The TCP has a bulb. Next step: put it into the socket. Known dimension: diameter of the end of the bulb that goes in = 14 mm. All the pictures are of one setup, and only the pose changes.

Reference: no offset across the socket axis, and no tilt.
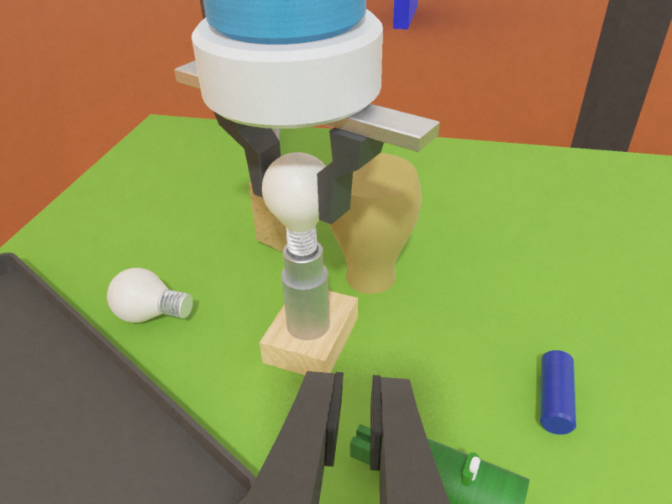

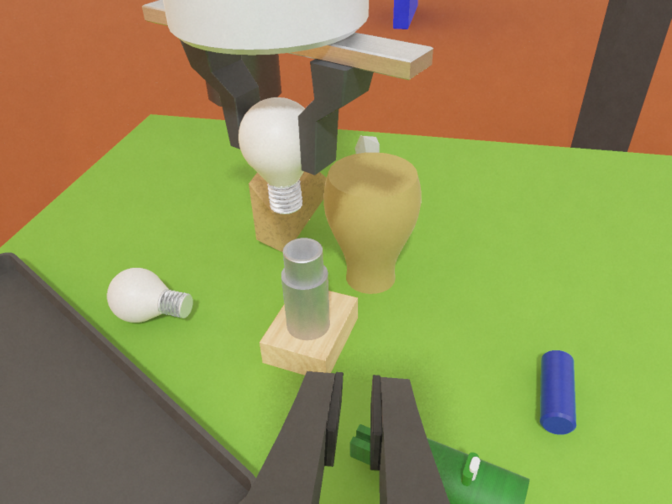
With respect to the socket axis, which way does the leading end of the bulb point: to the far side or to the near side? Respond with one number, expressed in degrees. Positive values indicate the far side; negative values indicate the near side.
1

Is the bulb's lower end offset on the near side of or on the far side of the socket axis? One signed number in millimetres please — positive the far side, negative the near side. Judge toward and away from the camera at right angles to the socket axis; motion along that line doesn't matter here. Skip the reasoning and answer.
-5.3

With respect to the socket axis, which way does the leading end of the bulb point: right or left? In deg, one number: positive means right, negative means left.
1

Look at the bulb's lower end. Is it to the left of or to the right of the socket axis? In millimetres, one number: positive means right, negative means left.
-5.5
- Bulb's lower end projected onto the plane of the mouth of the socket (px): (291, 257)

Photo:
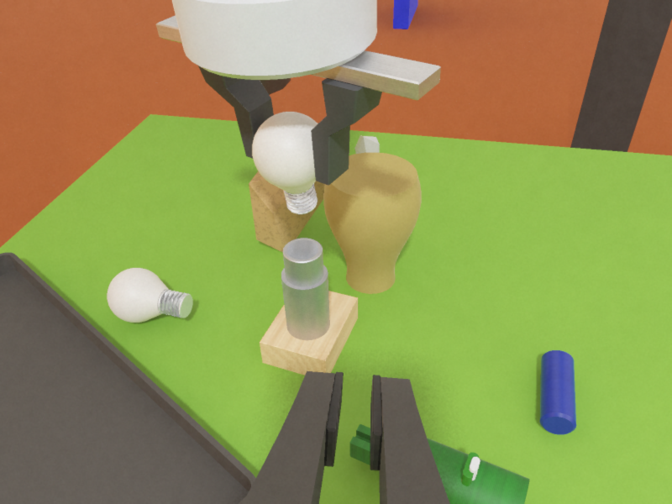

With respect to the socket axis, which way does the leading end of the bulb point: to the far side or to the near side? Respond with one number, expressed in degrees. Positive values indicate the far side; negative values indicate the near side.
15

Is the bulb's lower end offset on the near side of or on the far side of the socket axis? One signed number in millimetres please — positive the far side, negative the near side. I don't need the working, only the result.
4.9

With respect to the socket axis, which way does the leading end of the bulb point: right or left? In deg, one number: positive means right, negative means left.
6

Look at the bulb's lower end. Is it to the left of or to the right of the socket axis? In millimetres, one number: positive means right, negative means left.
1.4
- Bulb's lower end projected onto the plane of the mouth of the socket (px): (305, 243)

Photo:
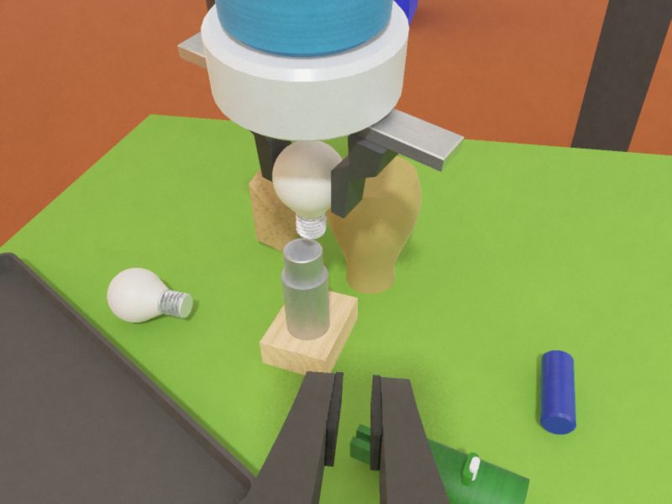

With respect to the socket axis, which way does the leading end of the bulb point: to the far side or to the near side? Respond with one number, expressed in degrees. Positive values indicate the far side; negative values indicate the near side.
11

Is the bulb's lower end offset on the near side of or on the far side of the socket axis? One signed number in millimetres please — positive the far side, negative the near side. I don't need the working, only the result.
3.1

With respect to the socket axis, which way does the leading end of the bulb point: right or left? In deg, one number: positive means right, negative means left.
-1

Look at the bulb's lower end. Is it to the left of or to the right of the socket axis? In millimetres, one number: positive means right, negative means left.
4.7
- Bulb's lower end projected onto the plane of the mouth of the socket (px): (312, 244)

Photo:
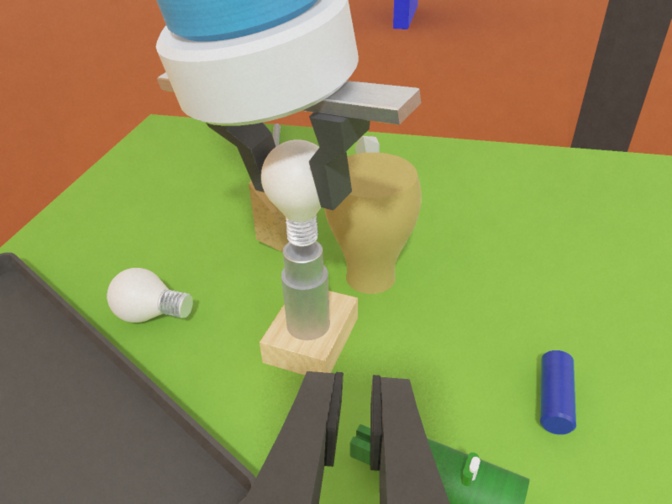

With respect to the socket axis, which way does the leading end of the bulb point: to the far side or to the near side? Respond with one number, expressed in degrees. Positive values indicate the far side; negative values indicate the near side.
0

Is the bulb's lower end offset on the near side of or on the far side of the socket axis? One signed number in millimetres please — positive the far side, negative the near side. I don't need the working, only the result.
-1.6

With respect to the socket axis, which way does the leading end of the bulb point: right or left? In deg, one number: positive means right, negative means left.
0

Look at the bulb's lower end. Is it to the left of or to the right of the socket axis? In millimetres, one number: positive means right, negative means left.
0.4
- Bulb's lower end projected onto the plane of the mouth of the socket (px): (303, 251)

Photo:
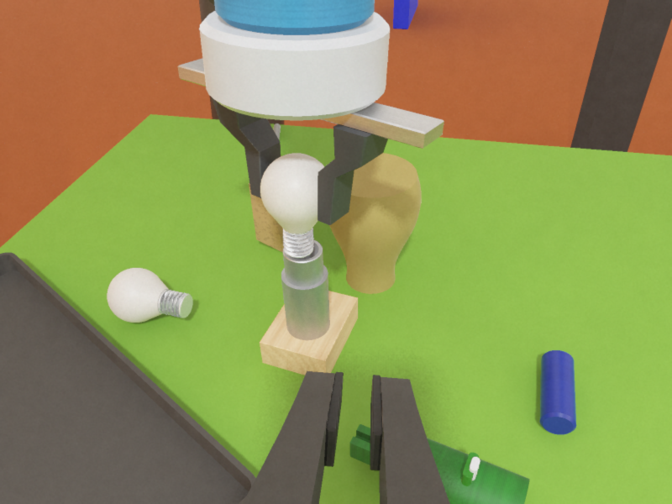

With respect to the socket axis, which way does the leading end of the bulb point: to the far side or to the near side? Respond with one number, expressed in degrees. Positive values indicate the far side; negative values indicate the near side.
0

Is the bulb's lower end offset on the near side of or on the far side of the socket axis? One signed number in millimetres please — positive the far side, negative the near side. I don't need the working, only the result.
-2.4

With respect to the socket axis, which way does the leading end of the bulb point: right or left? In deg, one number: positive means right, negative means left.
-2

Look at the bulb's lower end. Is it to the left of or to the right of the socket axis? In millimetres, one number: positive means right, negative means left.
-1.8
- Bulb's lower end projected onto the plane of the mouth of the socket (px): (299, 252)

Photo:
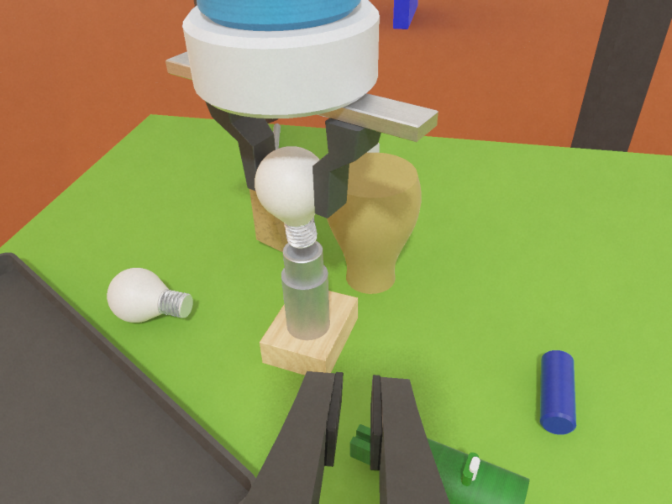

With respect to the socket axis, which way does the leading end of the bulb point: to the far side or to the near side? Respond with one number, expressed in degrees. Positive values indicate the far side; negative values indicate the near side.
6

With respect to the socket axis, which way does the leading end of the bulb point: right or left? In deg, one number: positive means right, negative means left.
5

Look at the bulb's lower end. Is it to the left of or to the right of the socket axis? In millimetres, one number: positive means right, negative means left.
0.3
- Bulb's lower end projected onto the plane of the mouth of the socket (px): (303, 249)

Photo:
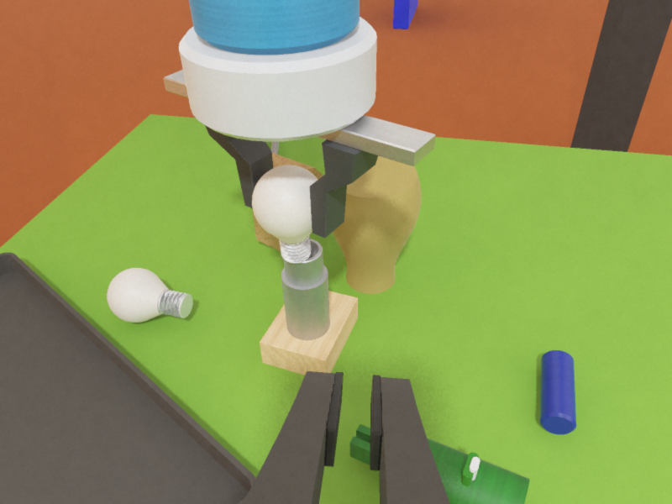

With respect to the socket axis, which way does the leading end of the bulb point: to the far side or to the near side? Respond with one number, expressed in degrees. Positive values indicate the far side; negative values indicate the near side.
10

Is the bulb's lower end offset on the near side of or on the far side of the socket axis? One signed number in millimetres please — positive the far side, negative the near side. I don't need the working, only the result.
-3.7

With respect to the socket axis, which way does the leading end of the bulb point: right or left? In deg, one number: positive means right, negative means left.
2

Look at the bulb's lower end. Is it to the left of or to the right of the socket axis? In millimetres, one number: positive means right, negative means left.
-3.0
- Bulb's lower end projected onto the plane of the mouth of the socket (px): (296, 255)
